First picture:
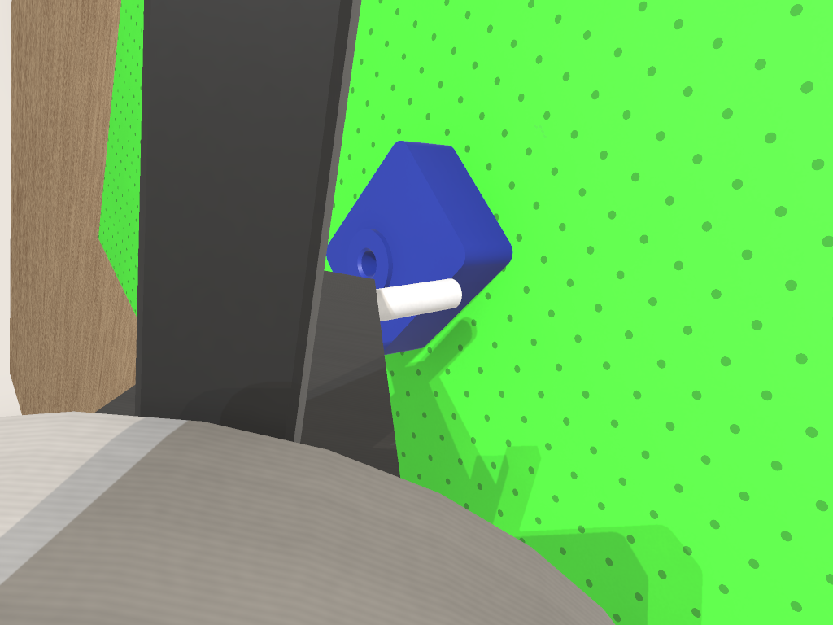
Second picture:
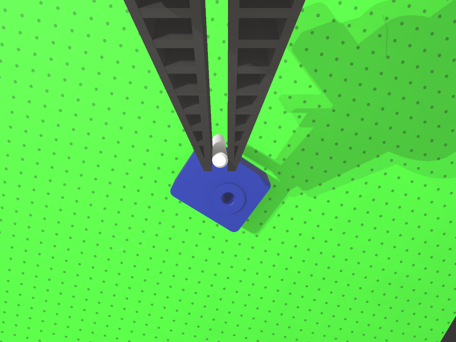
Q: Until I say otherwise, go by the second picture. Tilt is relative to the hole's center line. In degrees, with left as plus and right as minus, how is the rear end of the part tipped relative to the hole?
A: -2°

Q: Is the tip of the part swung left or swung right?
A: It's swung left.

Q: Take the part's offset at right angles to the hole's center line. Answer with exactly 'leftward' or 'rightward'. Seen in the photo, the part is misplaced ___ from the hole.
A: leftward

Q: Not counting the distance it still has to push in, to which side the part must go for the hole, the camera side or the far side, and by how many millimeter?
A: To the far side, 43.6 mm.

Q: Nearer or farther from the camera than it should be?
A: nearer
